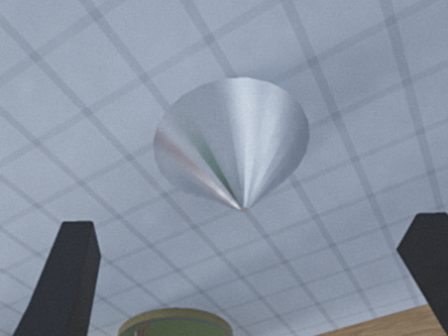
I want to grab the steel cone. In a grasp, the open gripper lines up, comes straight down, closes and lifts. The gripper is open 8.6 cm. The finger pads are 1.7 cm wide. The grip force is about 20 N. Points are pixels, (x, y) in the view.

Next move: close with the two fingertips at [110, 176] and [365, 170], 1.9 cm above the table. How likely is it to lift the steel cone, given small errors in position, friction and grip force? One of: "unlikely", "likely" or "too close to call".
unlikely
